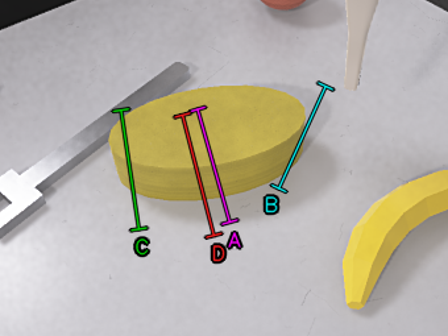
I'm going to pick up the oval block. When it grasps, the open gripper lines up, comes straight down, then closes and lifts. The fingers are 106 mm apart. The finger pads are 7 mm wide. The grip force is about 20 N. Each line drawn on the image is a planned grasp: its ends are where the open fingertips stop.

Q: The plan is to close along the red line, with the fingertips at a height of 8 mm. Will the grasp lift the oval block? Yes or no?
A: Yes
